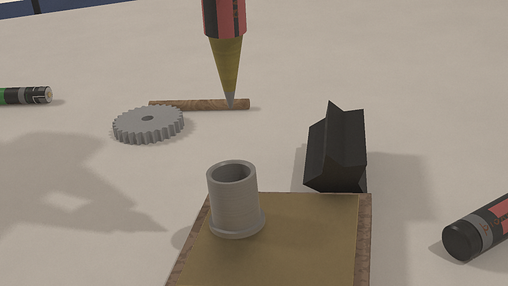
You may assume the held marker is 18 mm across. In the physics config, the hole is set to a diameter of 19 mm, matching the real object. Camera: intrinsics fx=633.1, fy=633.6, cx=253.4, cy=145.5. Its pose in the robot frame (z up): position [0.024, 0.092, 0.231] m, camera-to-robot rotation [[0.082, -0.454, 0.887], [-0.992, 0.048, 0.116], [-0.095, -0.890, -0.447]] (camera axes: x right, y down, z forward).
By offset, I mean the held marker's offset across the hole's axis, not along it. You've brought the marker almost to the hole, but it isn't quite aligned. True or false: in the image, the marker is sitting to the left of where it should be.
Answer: False
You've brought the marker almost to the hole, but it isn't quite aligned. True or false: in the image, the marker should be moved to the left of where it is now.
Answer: True
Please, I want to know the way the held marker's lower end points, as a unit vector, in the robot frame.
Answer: [0.06, 0.06, -1.00]
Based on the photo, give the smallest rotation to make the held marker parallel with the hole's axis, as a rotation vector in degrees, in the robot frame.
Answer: [-3, 3, 0]
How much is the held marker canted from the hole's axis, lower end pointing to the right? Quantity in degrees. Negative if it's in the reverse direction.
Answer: -3
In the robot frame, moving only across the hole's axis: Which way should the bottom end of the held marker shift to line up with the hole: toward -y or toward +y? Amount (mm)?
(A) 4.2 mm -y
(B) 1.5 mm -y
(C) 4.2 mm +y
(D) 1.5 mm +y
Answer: C
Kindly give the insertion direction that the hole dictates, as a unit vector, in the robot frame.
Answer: [0.00, 0.00, -1.00]
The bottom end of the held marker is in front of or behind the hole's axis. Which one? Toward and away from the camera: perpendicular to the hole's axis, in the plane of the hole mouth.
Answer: in front
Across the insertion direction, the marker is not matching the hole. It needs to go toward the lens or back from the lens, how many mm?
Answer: Back from the lens, 4.1 mm.
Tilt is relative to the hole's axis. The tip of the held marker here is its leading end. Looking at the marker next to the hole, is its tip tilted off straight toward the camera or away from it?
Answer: Its tip is tilted off away from the camera.
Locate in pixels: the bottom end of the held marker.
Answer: (230, 107)
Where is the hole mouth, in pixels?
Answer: (230, 171)
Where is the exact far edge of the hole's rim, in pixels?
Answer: (229, 162)
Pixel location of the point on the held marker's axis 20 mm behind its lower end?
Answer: (227, 66)
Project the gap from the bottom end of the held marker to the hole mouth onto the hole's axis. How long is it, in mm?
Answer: 34.5 mm
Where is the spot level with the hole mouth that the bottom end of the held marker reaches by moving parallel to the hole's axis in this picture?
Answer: (238, 174)
